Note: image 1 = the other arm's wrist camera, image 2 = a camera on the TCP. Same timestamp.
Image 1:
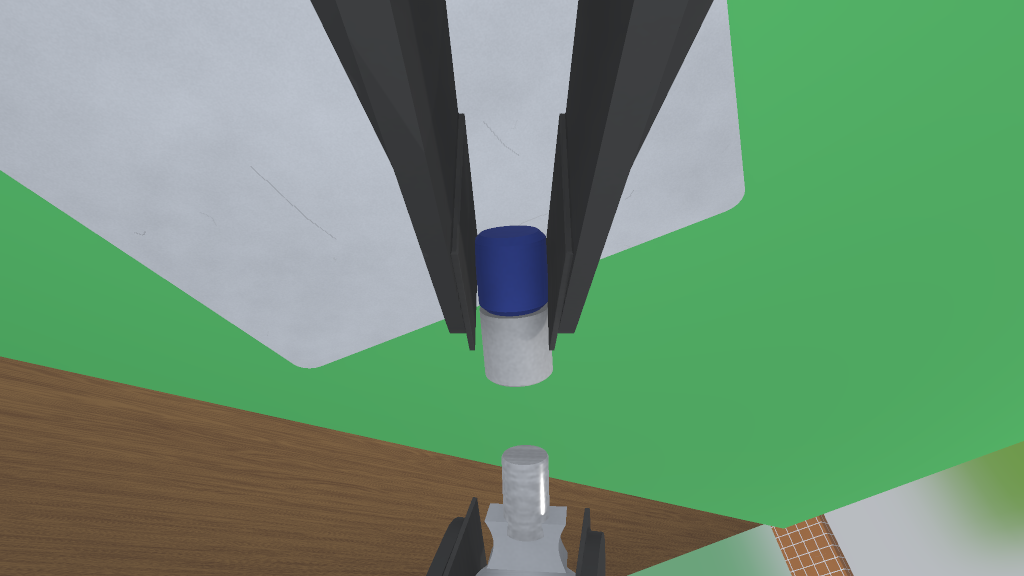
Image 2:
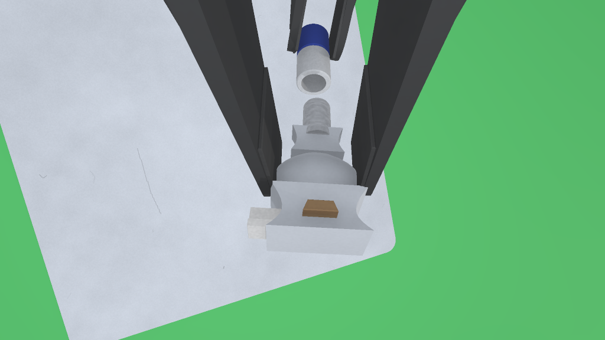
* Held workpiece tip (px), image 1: (524, 454)
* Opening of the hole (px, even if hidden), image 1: (519, 372)
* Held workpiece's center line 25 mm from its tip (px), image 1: (528, 571)
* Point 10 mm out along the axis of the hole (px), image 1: (522, 418)
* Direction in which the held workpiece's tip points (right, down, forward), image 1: [-0.03, -0.99, -0.17]
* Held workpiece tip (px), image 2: (316, 107)
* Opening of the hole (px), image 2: (313, 83)
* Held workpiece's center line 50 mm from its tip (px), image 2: (317, 240)
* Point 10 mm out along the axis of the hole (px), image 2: (313, 103)
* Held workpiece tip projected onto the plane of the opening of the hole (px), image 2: (316, 75)
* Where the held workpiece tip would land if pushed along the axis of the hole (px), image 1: (519, 381)
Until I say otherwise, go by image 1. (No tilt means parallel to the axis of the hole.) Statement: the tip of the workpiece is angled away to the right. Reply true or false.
true
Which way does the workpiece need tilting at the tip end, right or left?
Left
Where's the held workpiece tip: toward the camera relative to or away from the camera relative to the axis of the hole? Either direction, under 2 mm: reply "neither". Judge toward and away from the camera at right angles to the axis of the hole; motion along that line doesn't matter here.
Toward
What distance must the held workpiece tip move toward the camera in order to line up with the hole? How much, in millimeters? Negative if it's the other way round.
-4.1
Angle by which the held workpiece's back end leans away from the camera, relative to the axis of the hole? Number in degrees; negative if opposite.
-8
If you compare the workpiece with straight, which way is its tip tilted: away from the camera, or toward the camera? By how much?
Away from the camera, 8 degrees
